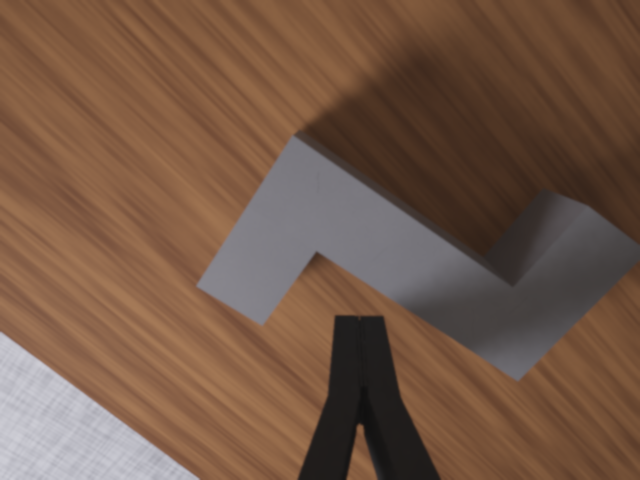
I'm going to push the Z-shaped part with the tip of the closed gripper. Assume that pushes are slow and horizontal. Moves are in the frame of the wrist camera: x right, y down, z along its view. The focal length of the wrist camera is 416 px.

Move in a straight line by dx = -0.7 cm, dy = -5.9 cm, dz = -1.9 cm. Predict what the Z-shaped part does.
It slides, and turns clockwise by about 30° (seen from above).

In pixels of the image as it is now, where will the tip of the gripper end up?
(339, 152)

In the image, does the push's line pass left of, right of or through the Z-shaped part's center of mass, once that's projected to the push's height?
Left of it
